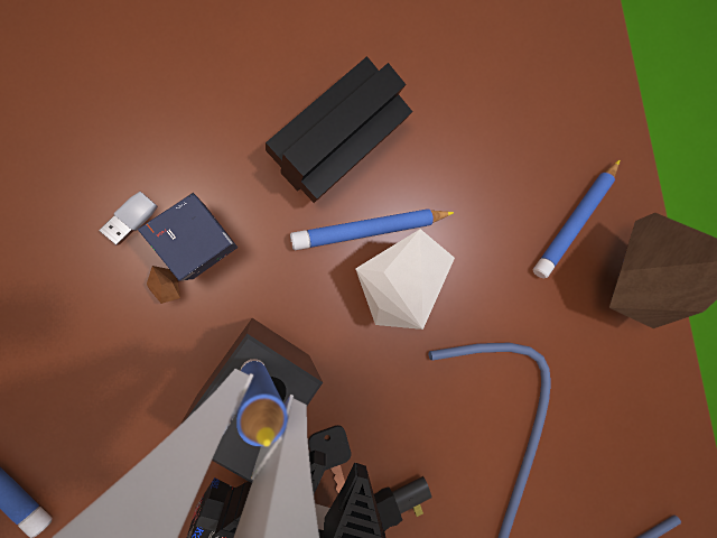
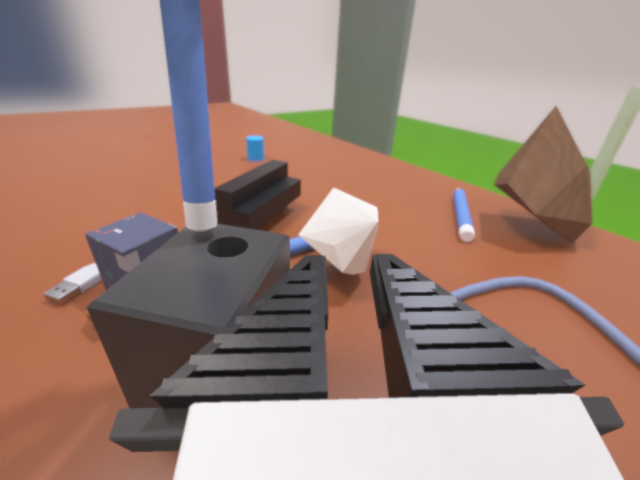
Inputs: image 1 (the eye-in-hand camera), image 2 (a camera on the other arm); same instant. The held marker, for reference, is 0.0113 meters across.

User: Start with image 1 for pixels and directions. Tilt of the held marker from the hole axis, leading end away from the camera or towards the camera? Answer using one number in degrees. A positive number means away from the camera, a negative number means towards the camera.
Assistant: 7

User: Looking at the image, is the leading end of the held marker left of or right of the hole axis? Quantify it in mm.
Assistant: 8.1 mm left

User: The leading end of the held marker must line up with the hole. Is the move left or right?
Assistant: Right

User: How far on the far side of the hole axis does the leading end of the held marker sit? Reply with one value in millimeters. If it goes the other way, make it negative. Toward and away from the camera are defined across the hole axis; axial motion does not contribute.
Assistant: -10.8

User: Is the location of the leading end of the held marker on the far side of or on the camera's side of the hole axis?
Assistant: Camera's side

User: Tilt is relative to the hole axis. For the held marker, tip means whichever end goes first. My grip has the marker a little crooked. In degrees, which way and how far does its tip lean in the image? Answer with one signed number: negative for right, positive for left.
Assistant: 3°

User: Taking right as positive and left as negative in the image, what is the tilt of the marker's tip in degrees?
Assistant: -3°

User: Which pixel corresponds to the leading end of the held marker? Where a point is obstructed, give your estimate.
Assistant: [253, 371]

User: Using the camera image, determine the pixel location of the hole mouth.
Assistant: [270, 392]

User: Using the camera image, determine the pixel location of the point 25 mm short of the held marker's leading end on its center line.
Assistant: [254, 378]

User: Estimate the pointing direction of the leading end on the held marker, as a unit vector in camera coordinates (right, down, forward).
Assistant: [-0.28, 0.13, 0.95]

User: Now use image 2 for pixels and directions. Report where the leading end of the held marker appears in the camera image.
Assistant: [202, 227]

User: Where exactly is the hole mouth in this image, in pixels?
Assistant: [228, 246]

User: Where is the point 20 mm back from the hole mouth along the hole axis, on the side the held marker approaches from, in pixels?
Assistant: [222, 196]

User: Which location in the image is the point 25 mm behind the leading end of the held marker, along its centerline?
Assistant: [195, 160]

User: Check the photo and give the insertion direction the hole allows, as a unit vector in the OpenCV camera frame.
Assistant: [-0.05, 0.86, 0.52]

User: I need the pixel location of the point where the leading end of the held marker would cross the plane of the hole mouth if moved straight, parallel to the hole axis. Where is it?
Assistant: [203, 235]

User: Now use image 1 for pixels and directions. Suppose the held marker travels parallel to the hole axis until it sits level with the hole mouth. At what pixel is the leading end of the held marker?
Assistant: [253, 369]

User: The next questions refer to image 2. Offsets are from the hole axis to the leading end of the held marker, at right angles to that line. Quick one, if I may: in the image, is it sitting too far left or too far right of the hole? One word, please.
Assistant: left

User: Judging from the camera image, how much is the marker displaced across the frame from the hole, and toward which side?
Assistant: 8.3 mm toward the left
